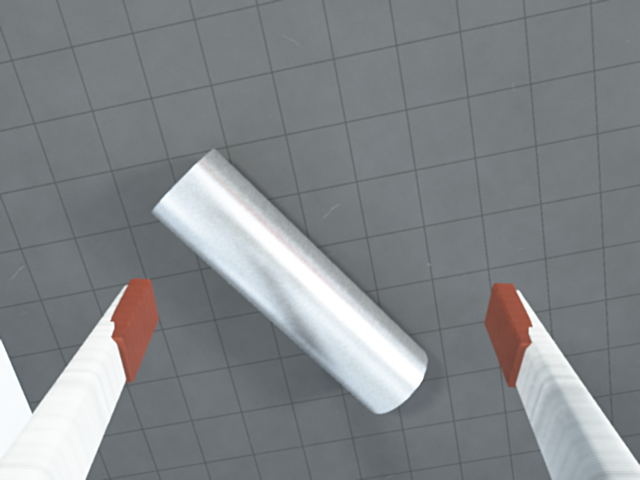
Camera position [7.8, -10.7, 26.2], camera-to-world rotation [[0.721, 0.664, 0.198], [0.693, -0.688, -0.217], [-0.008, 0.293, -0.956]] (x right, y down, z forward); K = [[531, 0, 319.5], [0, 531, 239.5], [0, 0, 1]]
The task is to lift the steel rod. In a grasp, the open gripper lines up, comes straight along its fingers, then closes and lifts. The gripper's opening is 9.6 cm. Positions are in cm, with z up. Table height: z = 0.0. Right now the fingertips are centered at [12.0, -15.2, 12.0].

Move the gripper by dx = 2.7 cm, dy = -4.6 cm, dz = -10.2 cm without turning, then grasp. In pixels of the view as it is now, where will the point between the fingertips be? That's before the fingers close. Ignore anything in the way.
[297, 315]

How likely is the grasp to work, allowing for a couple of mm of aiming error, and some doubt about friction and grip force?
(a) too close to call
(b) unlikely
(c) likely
b

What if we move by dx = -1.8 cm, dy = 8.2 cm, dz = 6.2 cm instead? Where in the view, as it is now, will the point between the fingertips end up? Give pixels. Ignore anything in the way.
[639, 0]

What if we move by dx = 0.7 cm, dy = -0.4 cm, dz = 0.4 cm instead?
[330, 333]

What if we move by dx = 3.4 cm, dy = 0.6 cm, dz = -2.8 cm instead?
[402, 320]

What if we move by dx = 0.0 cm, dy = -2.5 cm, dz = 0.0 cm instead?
[263, 357]

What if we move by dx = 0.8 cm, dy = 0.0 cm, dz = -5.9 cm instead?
[336, 254]

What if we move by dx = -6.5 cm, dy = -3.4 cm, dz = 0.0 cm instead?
[67, 234]
